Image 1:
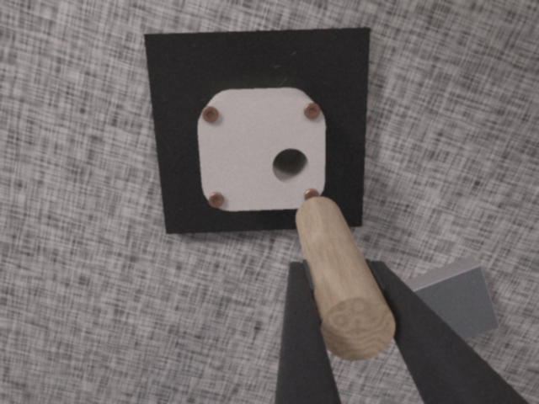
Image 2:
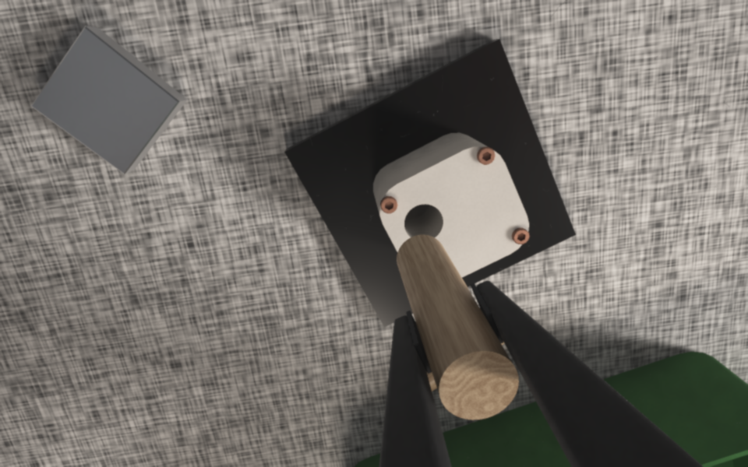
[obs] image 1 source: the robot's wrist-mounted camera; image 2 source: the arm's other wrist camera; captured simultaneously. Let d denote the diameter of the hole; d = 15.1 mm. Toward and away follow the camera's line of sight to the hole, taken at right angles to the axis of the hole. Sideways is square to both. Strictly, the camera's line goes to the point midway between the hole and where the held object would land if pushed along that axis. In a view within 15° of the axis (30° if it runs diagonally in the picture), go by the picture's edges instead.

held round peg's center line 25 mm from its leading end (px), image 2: (437, 294)
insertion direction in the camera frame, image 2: [-0.07, -0.32, 0.95]
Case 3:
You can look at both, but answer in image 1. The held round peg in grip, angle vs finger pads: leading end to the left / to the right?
right
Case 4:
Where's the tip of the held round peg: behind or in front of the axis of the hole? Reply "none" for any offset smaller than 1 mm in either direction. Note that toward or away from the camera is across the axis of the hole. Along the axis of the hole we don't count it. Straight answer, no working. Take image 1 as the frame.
behind
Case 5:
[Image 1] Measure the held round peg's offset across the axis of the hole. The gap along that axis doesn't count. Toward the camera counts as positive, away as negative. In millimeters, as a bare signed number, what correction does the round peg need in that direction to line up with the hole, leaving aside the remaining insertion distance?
7.6
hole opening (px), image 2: (423, 223)
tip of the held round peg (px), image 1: (318, 218)
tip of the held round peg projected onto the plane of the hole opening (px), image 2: (403, 216)
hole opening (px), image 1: (290, 166)
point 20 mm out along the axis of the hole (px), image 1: (294, 180)
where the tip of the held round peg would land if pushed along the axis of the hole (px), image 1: (304, 180)
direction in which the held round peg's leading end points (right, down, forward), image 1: [-0.02, -0.32, 0.95]
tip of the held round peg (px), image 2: (421, 258)
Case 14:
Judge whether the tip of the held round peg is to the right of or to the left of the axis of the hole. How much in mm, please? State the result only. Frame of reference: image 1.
3.6 mm right
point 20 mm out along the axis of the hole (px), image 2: (433, 240)
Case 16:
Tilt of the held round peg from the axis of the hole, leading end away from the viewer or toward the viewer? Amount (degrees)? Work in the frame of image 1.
1 degree away
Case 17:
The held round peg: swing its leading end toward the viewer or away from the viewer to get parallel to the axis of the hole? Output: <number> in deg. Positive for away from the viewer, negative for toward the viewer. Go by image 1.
-1
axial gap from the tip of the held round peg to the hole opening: 43.5 mm
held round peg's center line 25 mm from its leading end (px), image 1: (329, 250)
